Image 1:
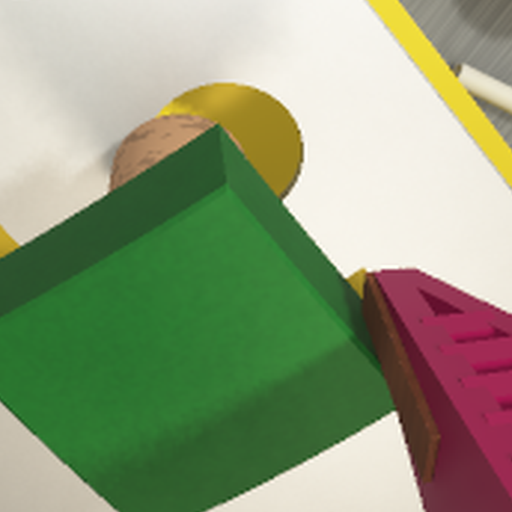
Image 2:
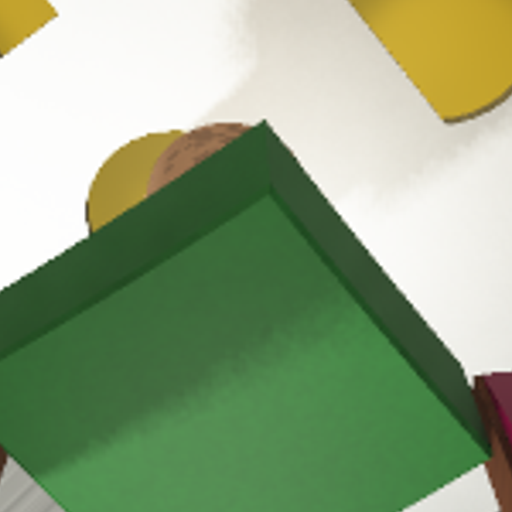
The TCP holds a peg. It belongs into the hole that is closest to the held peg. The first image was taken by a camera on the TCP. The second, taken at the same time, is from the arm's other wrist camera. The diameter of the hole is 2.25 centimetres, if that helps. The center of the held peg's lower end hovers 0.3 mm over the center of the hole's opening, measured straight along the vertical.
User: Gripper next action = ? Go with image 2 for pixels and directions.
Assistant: Shift the peg 0.0057 m left and 0.0034 m farther from the camera. Then push it straight in.
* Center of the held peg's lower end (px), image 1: (180, 176)
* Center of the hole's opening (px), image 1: (223, 157)
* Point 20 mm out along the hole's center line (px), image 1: (232, 221)
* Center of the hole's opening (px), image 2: (177, 217)
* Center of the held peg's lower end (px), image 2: (227, 197)
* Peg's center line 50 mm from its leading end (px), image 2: (223, 434)
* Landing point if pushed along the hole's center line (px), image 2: (227, 196)
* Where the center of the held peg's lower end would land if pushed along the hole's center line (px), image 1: (180, 175)

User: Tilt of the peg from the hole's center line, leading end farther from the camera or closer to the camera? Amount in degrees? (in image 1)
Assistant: Farther, 1°
